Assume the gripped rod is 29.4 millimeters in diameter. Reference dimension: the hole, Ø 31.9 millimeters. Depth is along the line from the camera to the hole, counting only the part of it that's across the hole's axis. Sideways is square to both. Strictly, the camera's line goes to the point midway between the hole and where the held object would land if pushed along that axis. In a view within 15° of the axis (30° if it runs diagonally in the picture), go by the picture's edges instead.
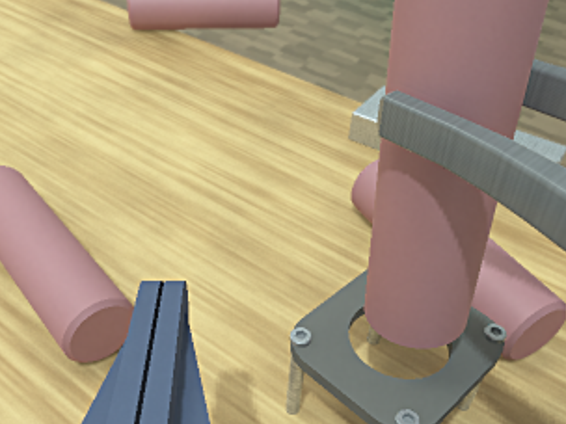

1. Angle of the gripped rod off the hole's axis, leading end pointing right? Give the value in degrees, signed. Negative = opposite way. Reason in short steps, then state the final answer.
Leading end at [414, 315]
50 mm back along its center line: [439, 170]
If it were straight, that would be at [455, 178]
The difference has a component of 18.1 px left
At about 4.3 px/mm, that's 18.1 / 4.3 = 4.2 mm
Its top leans asin(4.2 / 50) = 5° that way, so its leading end points right
=> 5
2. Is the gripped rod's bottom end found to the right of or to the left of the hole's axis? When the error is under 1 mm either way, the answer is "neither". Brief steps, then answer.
Leading end at [414, 315], hole at [399, 336]
Gap along the axis ≈ 12.6 mm
Pushed straight in, it lands at [405, 342]
Its miss has a component of 7.4 px right
Scale that way ≈ 3.34 px/mm
Offset = 7.4 / 3.34 = 2.2 mm
=> right
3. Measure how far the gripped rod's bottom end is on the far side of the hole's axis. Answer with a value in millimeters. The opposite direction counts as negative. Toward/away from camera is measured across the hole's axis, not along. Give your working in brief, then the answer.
Leading end at [414, 315], hole at [399, 336]
Gap along the axis ≈ 12.6 mm
Pushed straight in, it lands at [405, 342]
Its miss has a component of 3.7 px to the near side
Scale that way ≈ 2.43 px/mm
Offset = 3.7 / 2.43 = 1.5 mm
=> -1.5
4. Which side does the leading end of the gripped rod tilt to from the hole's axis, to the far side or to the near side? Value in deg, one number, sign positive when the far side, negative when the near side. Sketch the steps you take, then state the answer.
Leading end at [414, 315]
50 mm back along its center line: [439, 170]
If it were straight, that would be at [455, 178]
The difference has a component of 4.3 px to the far side
At about 2.38 px/mm, that's 4.3 / 2.38 = 1.8 mm
Its top leans asin(1.8 / 50) = 2° that way, so its leading end points to the near side
=> -2
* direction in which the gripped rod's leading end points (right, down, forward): [0.05, 0.76, 0.65]
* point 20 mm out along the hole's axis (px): [412, 293]
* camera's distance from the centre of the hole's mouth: 20.2 cm
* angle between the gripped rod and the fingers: 93 deg
